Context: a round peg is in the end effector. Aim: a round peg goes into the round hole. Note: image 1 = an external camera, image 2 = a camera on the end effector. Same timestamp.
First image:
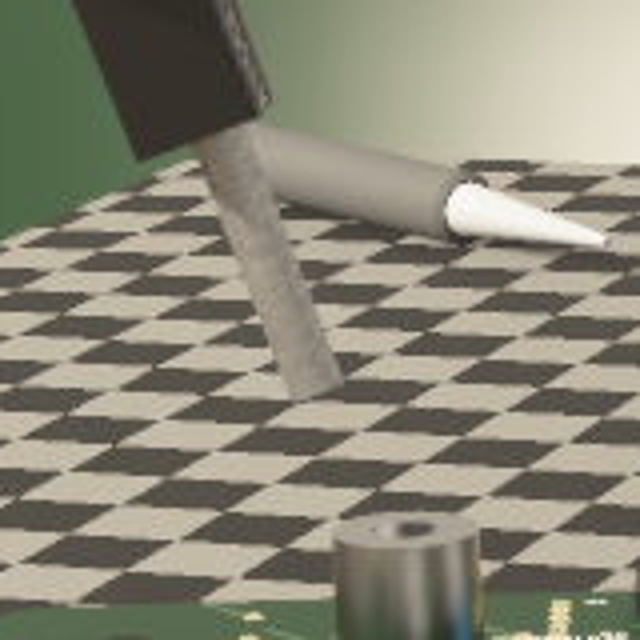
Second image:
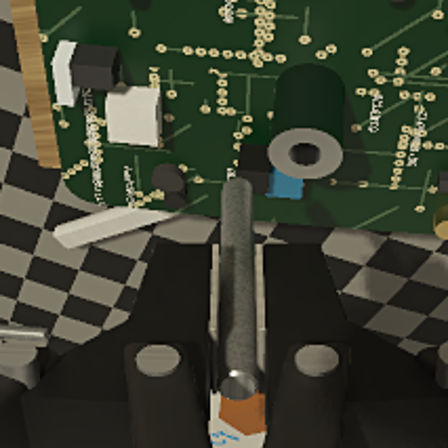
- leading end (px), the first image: (319, 395)
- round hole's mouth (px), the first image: (405, 529)
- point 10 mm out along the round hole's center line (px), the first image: (400, 416)
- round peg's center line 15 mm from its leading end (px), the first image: (254, 227)
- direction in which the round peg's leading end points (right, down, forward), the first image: [0.35, 0.92, 0.18]
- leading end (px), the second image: (237, 189)
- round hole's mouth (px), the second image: (305, 154)
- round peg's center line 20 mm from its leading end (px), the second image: (237, 264)
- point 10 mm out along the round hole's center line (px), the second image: (301, 199)
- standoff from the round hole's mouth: 14.3 mm
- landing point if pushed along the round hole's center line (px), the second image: (246, 124)
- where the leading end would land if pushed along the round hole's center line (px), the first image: (327, 561)
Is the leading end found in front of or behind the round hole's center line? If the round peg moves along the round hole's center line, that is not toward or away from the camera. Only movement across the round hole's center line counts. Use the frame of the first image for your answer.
in front
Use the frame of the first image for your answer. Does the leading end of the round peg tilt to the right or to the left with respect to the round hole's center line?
right
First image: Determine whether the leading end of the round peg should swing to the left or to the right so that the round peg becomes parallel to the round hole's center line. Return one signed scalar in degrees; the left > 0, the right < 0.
+18
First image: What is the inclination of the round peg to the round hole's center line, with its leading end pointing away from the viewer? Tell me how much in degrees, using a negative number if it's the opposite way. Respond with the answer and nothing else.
-7
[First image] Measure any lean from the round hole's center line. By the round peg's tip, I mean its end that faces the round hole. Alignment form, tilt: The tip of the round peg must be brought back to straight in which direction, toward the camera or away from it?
The tip must be brought back 7° away from the camera.
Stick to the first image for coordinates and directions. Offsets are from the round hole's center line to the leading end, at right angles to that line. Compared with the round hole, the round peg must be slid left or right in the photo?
Right
